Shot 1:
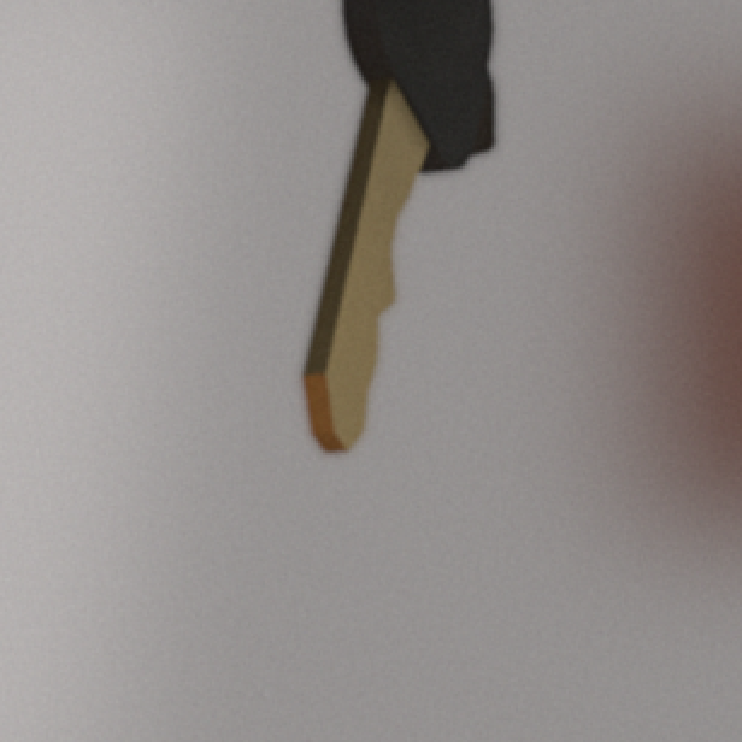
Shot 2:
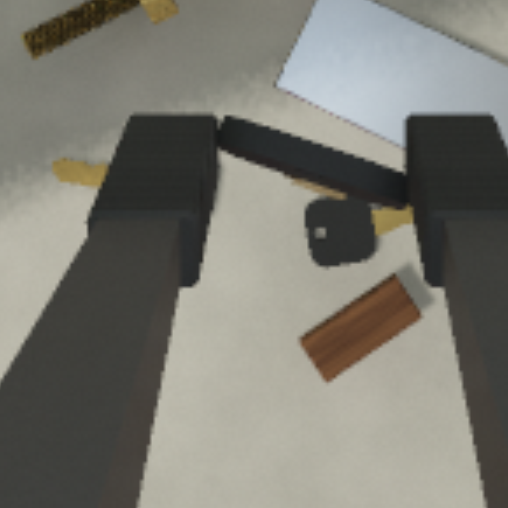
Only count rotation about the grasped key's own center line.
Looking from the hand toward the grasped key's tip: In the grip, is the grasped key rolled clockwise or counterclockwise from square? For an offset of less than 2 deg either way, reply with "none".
clockwise

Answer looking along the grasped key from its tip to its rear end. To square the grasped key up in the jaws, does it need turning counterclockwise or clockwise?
clockwise
